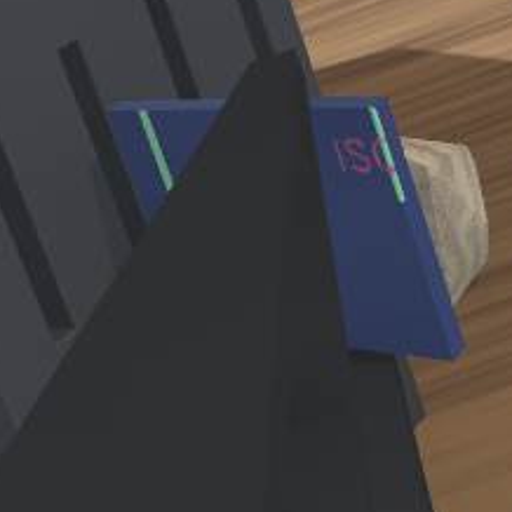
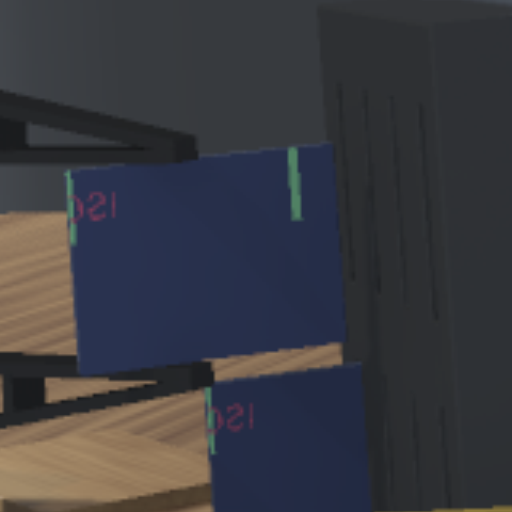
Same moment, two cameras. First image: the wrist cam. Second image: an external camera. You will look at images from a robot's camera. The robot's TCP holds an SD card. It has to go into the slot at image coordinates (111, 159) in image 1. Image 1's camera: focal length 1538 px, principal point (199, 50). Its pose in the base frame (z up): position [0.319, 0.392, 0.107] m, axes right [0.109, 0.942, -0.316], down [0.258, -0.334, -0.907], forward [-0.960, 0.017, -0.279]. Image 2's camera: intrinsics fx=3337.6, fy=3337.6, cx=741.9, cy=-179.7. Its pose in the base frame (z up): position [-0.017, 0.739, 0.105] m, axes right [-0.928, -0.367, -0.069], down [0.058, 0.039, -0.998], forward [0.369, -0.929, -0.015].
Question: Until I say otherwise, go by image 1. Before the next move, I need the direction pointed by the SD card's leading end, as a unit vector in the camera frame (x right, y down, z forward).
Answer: [-0.72, 0.04, 0.70]
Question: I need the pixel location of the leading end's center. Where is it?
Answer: (153, 216)
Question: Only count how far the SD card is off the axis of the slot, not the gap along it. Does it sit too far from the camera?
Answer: Yes.
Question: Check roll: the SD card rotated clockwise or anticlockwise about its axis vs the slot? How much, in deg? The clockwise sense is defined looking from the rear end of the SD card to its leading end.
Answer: Anticlockwise, 0.2 degrees
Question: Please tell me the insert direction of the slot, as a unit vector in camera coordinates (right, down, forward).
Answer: [-0.72, 0.04, 0.70]
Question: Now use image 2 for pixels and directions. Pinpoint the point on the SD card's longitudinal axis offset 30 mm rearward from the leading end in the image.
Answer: (89, 271)
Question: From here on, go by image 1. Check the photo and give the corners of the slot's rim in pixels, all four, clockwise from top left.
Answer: (59, 51), (79, 39), (161, 260), (143, 274)
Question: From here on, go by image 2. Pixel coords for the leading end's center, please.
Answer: (338, 242)
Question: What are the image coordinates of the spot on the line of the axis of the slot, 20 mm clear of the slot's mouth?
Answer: (206, 210)
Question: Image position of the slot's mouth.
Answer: (370, 192)
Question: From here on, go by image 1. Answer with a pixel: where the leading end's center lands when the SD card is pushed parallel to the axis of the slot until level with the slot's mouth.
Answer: (124, 214)
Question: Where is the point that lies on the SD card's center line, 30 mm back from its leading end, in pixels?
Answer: (402, 230)
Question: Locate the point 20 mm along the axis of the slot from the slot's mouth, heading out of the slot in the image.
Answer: (263, 162)
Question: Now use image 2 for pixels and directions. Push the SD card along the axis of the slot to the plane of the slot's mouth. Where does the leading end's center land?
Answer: (371, 238)
